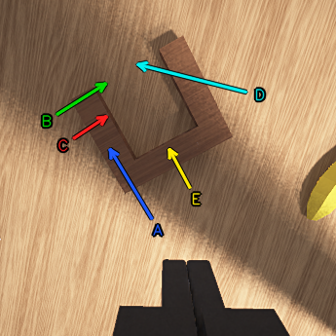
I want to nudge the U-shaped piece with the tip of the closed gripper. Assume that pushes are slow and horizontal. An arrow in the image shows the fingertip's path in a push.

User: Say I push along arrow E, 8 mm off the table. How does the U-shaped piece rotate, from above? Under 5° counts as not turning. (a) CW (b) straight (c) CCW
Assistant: b
